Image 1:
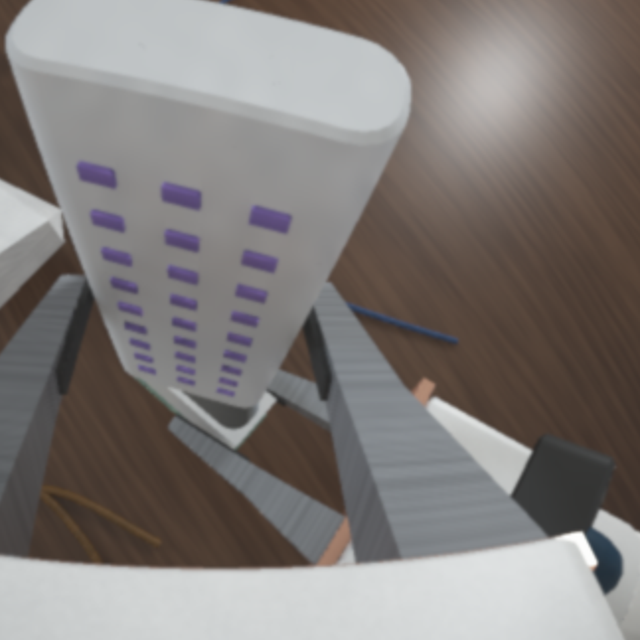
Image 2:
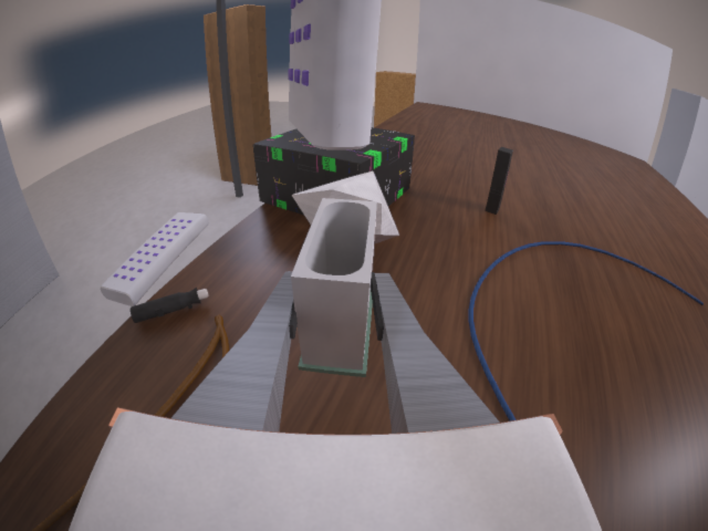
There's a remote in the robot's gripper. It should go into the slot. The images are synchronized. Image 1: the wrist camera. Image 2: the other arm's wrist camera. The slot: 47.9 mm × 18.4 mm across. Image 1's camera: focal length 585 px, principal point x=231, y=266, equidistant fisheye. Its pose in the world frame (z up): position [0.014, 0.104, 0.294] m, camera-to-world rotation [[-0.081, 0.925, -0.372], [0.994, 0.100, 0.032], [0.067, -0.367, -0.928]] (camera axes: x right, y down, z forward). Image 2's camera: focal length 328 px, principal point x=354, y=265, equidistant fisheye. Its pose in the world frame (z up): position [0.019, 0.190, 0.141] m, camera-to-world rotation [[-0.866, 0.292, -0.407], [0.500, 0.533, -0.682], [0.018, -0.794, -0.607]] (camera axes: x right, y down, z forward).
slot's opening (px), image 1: x=202, y=377
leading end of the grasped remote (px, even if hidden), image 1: x=194, y=369
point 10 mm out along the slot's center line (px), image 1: x=203, y=371
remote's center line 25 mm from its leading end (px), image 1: x=194, y=345
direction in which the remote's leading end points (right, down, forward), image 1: [-0.06, 0.42, 0.91]
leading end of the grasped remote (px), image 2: x=323, y=131
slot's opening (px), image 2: x=341, y=232
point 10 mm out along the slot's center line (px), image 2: x=341, y=206
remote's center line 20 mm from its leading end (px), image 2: x=325, y=66
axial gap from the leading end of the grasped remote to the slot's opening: 35.7 mm
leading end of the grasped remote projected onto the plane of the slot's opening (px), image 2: x=324, y=231
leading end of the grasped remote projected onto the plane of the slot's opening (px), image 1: x=193, y=389

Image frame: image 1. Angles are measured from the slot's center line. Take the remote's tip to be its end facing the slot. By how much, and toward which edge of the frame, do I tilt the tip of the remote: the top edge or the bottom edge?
3° toward the top edge

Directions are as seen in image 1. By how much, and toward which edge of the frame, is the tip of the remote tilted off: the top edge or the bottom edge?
3° toward the bottom edge

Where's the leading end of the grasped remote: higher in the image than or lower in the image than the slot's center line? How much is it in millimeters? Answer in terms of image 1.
4.7 mm lower

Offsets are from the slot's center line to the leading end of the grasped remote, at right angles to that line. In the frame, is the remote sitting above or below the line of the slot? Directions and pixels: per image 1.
Below

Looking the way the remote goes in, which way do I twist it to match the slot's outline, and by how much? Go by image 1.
Clockwise, 25°

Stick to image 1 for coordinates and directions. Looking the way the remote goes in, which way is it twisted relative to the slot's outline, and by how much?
Counterclockwise, 25°

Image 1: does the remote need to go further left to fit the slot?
no

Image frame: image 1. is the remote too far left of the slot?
yes

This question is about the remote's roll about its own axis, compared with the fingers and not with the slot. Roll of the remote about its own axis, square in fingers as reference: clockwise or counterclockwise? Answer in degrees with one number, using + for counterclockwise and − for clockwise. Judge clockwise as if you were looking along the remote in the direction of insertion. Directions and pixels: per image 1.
-15

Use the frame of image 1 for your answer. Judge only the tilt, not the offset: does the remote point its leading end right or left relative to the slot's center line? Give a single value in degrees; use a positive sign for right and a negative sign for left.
0

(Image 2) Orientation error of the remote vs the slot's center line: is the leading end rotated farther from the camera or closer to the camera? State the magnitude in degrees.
2 deg closer

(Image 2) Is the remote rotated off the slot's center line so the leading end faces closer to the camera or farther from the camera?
closer
